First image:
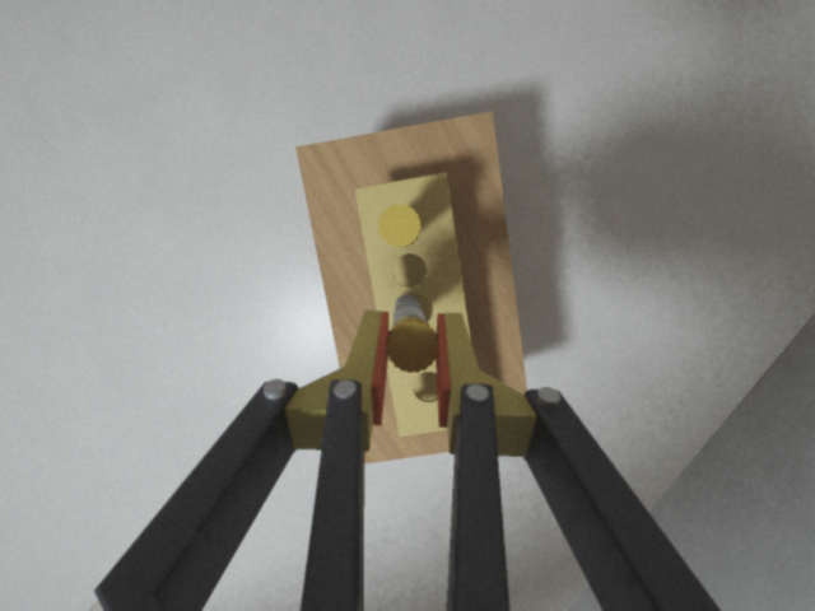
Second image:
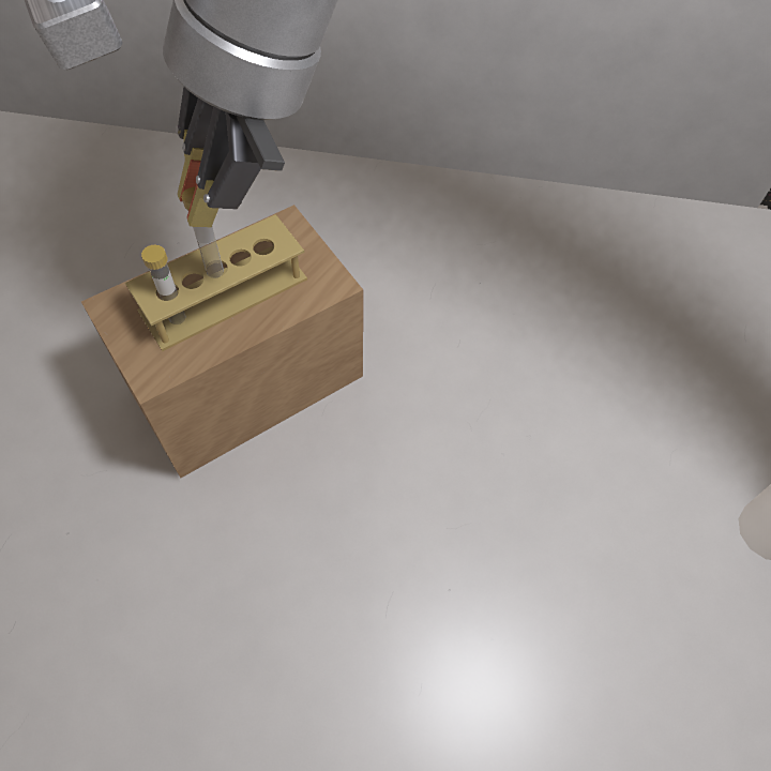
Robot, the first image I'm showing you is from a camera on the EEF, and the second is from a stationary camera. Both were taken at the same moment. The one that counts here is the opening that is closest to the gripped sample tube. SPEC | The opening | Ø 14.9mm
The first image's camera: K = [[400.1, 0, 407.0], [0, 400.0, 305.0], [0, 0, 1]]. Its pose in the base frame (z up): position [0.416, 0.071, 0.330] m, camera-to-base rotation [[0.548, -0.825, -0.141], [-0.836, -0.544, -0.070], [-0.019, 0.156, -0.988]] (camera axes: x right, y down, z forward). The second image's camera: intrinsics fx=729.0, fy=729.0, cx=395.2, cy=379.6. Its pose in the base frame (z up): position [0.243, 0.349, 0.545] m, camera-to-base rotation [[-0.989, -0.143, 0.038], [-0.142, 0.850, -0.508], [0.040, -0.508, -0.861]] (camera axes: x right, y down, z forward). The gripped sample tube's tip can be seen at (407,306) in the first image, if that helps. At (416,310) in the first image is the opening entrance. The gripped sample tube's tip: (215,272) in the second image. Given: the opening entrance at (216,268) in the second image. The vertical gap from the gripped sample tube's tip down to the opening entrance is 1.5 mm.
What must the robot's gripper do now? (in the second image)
Tilt the gripped sample tube's back end 2° closer to the camera, pivoting on its tip. Shift the gripped sample tube 1 mm right and 4 mm farther from the camera. Then guide it straight in.
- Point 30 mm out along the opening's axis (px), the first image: (416,324)
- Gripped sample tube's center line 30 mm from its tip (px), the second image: (206,240)
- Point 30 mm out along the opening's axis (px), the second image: (208,238)
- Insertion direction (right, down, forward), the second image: [-0.04, 0.51, 0.86]
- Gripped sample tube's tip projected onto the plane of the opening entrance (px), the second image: (215,273)
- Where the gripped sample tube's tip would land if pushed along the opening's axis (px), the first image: (407,306)
